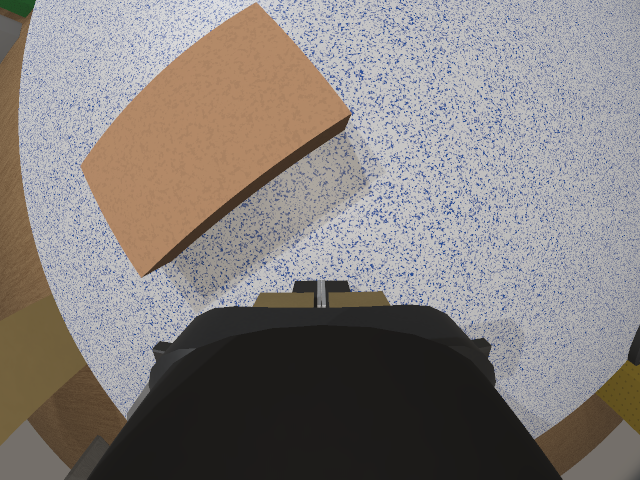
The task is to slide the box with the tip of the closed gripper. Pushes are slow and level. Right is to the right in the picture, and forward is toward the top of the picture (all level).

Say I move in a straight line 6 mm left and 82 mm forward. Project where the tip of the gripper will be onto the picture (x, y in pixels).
(306, 114)

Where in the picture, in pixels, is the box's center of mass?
(198, 140)

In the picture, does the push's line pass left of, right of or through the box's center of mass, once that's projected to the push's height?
Right of it

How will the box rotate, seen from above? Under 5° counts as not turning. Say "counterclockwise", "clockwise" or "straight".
counterclockwise

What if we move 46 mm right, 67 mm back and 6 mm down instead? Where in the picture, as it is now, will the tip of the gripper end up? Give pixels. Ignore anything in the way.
(396, 386)

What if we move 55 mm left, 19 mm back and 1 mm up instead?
(214, 326)

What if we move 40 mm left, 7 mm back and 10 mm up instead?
(234, 315)

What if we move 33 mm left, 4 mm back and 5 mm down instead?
(255, 296)
